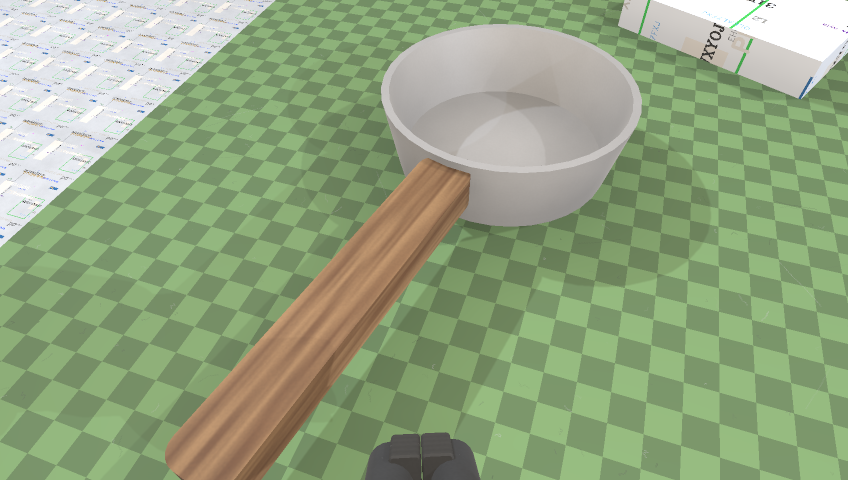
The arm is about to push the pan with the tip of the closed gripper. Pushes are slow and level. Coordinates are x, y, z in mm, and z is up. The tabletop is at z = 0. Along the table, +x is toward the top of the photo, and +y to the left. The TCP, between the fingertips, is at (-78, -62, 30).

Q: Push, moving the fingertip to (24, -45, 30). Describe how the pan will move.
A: It slides, and turns clockwise by about 25° (seen from above).
